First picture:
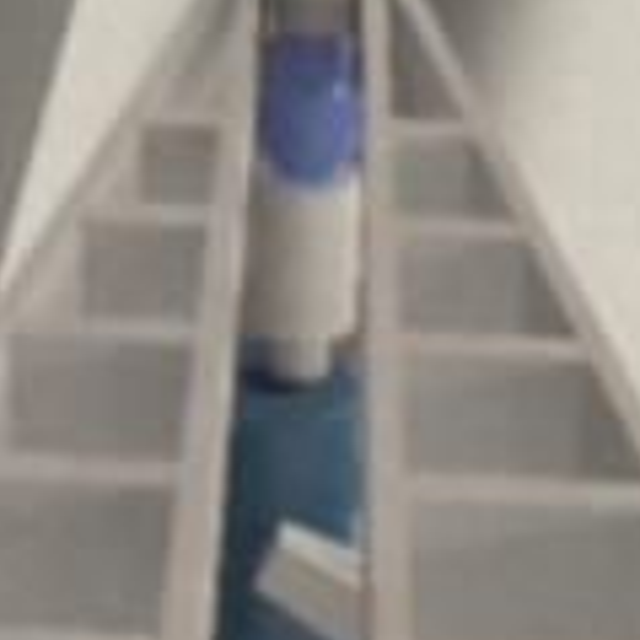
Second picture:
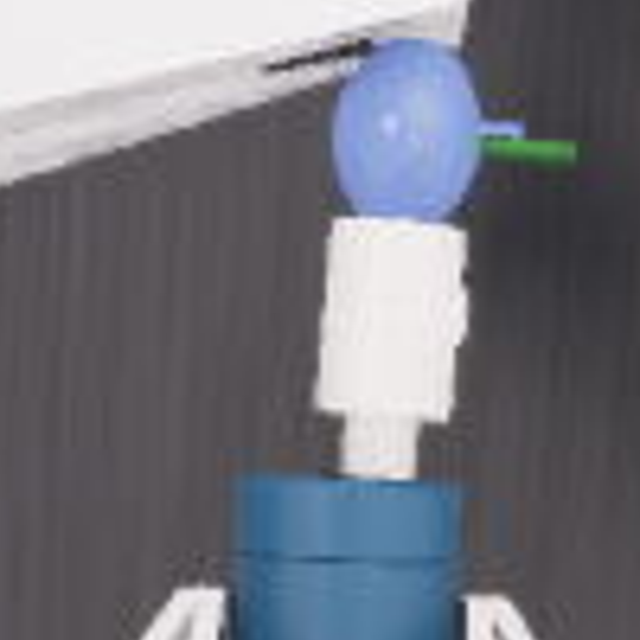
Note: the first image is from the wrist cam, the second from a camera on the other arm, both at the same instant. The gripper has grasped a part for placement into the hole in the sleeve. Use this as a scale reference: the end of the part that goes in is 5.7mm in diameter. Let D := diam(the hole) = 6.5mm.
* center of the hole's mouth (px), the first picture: (270, 379)
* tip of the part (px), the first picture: (298, 367)
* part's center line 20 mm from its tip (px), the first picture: (305, 165)
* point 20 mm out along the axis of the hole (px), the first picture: (277, 179)
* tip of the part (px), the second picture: (376, 477)
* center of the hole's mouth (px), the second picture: (349, 479)
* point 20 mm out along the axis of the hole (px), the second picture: (359, 225)
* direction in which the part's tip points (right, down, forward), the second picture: [-0.09, 1.00, 0.00]
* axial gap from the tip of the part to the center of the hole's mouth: 0 mm
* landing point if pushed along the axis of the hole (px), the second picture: (376, 480)
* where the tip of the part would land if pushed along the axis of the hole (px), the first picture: (298, 370)

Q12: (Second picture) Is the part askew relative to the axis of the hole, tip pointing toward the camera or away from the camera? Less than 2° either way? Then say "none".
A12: none

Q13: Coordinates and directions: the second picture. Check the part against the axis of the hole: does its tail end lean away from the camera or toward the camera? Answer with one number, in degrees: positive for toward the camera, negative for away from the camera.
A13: 0

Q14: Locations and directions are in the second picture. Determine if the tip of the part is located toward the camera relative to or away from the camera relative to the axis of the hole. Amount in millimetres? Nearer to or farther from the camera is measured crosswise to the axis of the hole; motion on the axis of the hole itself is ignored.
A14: 3 mm toward

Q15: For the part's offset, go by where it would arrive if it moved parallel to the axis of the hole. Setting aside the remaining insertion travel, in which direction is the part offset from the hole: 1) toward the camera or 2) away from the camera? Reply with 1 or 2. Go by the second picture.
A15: 1

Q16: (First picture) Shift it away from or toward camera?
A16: Toward

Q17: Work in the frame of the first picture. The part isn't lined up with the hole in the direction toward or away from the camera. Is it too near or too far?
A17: Too far
